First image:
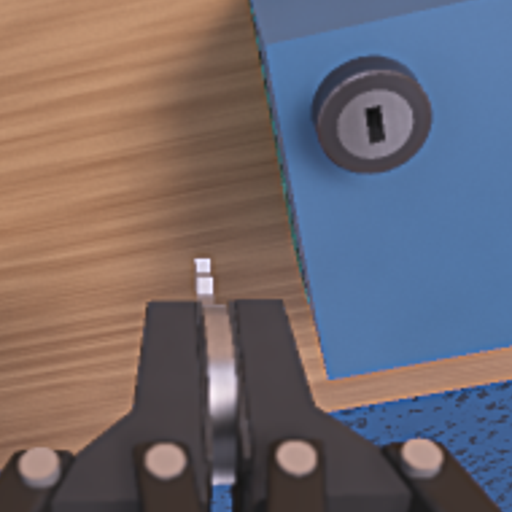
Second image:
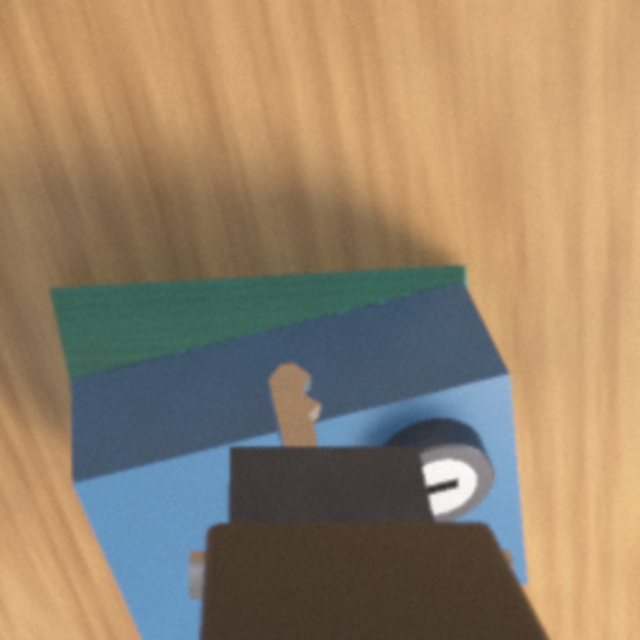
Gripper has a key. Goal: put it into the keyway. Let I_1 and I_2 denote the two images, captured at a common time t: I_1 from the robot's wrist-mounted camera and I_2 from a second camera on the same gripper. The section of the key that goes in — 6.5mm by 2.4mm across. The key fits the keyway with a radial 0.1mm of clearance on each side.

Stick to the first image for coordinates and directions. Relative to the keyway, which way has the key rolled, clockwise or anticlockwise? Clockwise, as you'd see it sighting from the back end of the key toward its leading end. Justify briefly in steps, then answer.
Across its leading end, its midline runs from (194, 262) to (208, 262)
Matched to the keyway, that would run from (194, 264) to (208, 261)
So it's rolled about 12° clockwise
=> Clockwise

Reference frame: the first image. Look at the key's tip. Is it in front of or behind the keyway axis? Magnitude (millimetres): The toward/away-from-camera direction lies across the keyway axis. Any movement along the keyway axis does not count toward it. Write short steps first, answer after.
The first image: leading end at (201, 262), keyway at (375, 124)
The second image: leading end at (287, 370), keyway at (439, 487)
Let g be the gap along the axis, d the offset away from the first image's camera, and s the offset to the right in the first image
s ≈ -34.5 mm
In the first image it looks 9.0 mm out along the axis: 0.48 g + 0.86 d + 0.2 s = 9.0
In the second image it looks -23.5 mm out along the axis: 0.76 g - 0.06 d + 0.65 s = -23.5
Solving: g = 0.0 mm, d = 18.5 mm
=> 18.5 mm behind

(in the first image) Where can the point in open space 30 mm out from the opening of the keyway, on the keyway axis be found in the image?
(420, 218)

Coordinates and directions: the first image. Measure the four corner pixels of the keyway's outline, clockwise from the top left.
(364, 108), (380, 104), (385, 140), (369, 144)

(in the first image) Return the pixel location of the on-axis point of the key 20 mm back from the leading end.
(209, 332)

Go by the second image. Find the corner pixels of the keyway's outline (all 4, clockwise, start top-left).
(419, 487), (458, 477), (459, 487), (420, 497)

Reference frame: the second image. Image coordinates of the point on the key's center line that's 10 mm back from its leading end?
(298, 416)

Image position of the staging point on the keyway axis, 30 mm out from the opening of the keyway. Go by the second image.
(494, 635)

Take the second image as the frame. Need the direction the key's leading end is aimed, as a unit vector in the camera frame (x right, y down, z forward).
[-0.15, -0.60, 0.78]

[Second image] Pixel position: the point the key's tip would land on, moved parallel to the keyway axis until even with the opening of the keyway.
(287, 369)

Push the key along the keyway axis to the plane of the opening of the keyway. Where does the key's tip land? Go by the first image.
(201, 262)

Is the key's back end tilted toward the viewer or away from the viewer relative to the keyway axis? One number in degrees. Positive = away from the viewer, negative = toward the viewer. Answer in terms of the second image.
1
